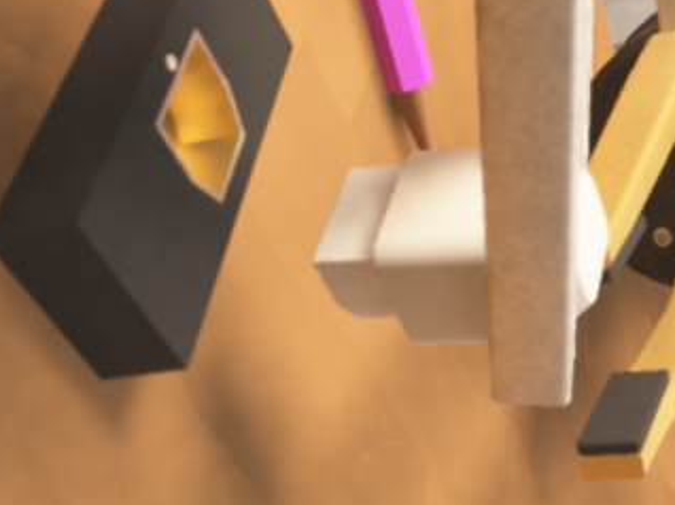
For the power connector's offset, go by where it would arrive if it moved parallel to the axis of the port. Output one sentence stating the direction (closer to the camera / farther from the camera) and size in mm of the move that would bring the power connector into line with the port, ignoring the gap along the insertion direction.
Move it 7.9 mm closer to the camera.

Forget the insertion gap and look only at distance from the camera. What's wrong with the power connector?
Too far from the camera.

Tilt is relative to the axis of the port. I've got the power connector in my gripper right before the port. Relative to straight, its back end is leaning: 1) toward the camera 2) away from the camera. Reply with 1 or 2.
1

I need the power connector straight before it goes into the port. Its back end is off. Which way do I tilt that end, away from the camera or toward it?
Away from the camera.

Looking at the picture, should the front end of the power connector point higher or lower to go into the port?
lower

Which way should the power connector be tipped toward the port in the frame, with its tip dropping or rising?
dropping

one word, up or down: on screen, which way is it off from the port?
down

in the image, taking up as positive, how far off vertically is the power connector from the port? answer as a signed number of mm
-20.3 mm

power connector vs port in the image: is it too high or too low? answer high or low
low
